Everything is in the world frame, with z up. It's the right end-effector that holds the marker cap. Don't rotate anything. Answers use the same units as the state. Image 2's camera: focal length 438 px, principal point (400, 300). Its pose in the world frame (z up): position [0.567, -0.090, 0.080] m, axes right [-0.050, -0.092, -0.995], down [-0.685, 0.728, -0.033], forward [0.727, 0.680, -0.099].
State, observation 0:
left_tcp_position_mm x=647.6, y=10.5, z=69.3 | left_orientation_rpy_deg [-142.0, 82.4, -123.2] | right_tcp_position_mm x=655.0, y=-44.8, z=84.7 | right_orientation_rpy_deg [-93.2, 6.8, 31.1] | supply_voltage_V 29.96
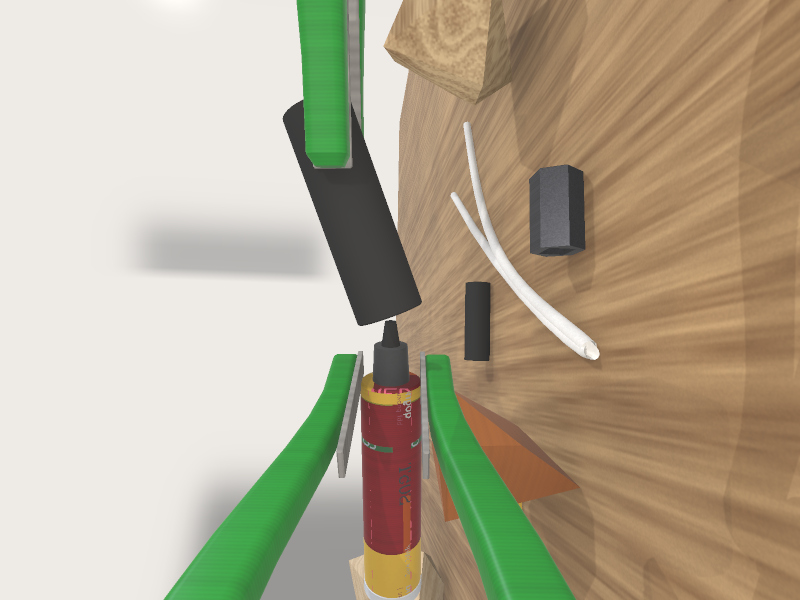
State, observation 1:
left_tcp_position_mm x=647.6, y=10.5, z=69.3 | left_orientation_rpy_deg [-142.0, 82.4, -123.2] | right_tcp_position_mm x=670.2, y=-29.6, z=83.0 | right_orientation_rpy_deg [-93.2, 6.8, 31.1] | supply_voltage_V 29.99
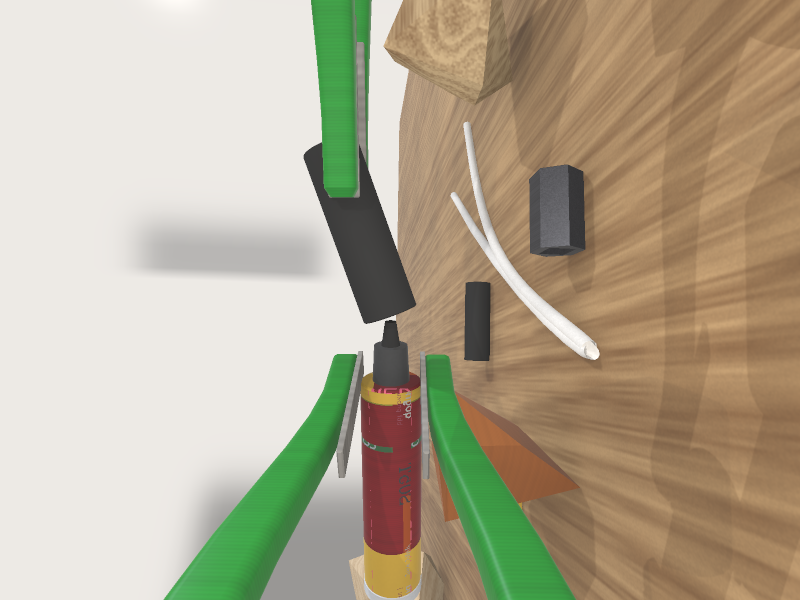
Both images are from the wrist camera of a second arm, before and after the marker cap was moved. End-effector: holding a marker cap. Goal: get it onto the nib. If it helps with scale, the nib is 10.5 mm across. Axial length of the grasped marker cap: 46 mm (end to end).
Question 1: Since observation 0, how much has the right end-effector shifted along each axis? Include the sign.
x=15.2, y=15.2, z=-1.7
